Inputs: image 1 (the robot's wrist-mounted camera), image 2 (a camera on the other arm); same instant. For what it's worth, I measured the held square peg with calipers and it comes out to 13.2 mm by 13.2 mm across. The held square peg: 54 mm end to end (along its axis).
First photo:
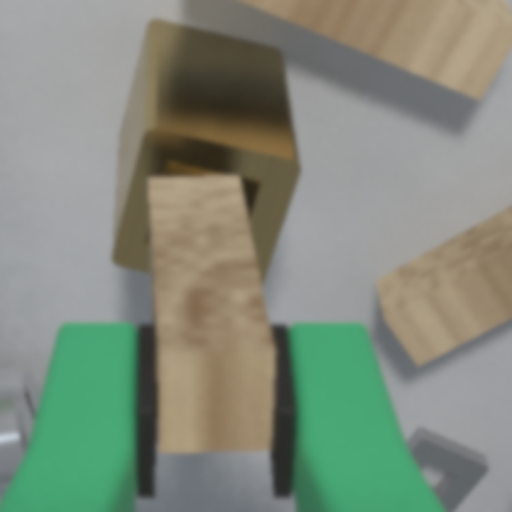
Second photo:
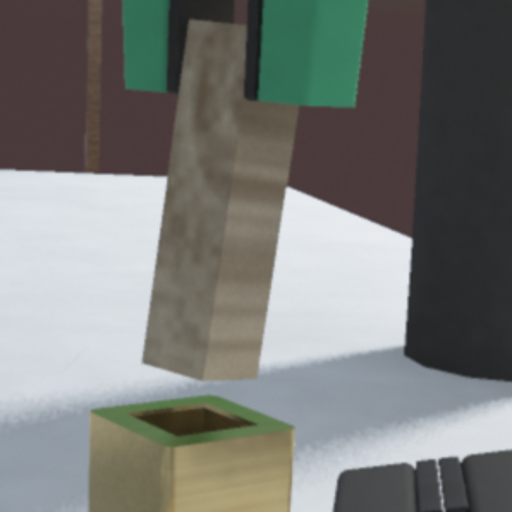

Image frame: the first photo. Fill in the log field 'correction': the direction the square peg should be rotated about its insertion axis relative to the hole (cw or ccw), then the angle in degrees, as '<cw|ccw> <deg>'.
cw 14
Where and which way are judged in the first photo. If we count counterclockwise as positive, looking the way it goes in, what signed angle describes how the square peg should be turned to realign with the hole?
-14°
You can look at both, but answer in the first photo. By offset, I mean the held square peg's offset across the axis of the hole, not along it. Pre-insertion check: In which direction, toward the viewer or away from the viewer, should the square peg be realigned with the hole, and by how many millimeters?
Away from the viewer, 3.4 mm
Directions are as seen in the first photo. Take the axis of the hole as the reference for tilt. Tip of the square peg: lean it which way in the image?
Right
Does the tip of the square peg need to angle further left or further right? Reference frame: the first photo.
Further right
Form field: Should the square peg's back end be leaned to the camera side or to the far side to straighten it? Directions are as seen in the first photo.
The back end should be leaned 7° to the far side.
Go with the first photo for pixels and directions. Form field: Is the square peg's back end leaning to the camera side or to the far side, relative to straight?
The back end leans 7° to the camera side.
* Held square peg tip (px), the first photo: (193, 219)
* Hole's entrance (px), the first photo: (204, 214)
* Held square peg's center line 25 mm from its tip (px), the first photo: (202, 293)
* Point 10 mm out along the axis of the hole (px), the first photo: (205, 248)
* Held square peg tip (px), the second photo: (199, 371)
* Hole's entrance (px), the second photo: (192, 419)
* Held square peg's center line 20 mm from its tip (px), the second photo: (217, 248)
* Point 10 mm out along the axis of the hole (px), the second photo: (194, 357)
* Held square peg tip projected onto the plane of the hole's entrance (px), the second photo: (198, 413)
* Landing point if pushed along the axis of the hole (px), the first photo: (193, 195)
